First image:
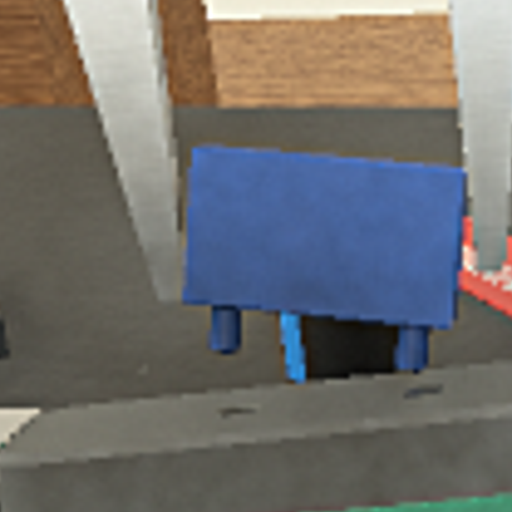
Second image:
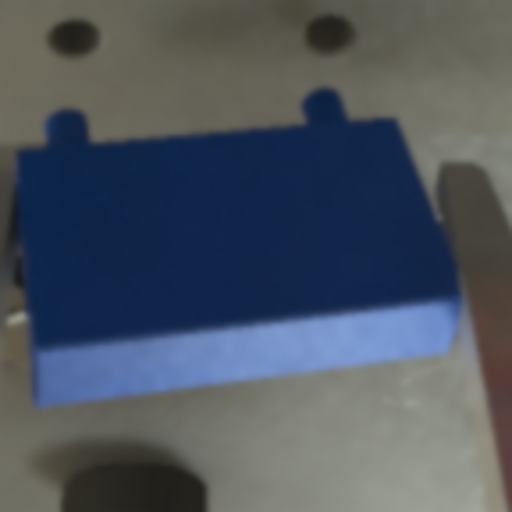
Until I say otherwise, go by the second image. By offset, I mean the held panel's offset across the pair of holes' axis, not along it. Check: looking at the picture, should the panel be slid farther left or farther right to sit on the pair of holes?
Farther right

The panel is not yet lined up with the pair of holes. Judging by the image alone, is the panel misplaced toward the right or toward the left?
Toward the left

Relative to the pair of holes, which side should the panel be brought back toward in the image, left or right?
Right

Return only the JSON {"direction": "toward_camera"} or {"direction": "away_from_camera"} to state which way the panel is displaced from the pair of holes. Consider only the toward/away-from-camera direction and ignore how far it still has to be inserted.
{"direction": "away_from_camera"}

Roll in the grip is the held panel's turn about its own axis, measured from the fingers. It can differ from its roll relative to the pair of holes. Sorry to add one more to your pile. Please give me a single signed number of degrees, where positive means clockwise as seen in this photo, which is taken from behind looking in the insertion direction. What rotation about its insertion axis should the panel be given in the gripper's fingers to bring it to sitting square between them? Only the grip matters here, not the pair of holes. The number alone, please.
-6.4

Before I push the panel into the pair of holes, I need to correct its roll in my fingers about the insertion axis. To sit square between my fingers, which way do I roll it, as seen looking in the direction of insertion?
Counterclockwise

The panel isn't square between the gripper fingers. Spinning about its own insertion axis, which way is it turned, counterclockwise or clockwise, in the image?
clockwise

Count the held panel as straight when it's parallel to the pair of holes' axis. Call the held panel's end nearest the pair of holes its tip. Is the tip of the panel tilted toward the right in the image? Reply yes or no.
no

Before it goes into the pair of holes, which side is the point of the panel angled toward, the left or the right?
It's angled toward the left.

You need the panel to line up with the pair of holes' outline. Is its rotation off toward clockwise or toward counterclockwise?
It's off toward clockwise.

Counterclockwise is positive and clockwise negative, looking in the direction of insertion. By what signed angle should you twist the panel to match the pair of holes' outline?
+6.4°

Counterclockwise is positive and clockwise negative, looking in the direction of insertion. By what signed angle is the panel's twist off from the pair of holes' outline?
-6.4°
